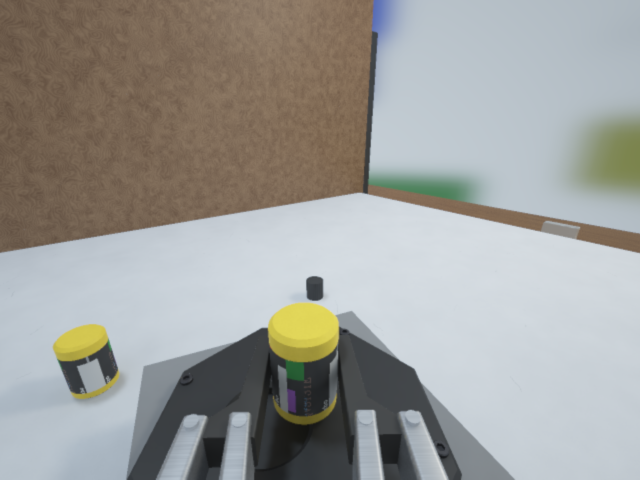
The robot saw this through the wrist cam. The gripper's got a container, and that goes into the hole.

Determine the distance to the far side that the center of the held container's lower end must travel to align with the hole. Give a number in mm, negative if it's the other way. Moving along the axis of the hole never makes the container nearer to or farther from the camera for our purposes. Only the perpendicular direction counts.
-6

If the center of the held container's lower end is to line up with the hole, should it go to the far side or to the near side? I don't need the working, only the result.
Near side

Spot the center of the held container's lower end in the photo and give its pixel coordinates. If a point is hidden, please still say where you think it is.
[304, 397]

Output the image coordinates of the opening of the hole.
[266, 419]

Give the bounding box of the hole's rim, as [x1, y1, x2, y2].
[222, 384, 309, 465]

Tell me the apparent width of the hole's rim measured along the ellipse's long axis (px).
91

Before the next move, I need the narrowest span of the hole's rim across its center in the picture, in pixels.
77

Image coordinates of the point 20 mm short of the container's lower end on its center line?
[304, 364]

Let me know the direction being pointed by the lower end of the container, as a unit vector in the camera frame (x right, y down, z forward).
[0.01, 0.93, 0.36]

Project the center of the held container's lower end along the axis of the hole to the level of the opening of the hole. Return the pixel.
[305, 402]
